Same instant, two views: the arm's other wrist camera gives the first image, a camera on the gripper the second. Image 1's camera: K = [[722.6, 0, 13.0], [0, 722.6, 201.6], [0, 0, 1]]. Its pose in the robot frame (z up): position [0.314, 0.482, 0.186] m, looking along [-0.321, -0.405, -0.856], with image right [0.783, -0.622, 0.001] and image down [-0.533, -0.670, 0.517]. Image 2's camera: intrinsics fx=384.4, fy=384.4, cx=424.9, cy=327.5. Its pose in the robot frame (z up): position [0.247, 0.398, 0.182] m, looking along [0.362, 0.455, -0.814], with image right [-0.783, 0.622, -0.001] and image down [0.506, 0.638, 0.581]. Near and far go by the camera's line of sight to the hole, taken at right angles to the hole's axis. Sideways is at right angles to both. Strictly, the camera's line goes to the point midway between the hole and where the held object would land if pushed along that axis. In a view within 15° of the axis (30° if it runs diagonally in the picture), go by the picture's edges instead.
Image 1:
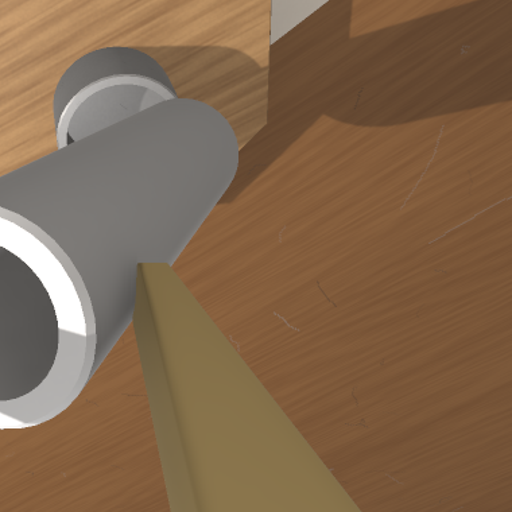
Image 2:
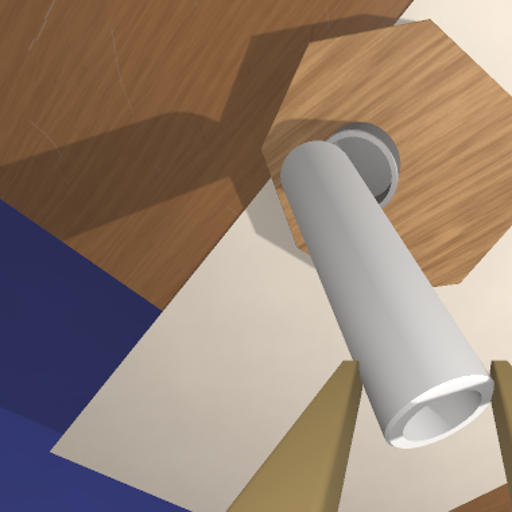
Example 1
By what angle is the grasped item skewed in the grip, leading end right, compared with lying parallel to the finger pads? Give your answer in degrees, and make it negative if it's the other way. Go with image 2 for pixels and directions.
-25
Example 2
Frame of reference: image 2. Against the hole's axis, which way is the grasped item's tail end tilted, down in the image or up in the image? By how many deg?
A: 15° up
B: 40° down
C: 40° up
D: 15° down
D
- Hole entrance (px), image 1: (122, 136)
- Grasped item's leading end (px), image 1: (180, 154)
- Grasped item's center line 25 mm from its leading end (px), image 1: (152, 177)
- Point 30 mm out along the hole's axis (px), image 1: (142, 204)
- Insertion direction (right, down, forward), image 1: [0.00, -0.52, 0.86]
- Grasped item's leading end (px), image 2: (318, 177)
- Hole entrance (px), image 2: (356, 175)
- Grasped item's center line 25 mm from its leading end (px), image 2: (339, 217)
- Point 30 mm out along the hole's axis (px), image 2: (341, 201)
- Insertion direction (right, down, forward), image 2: [0.00, -0.58, 0.81]
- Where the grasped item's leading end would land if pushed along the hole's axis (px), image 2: (322, 172)
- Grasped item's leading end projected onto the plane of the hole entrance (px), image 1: (174, 140)
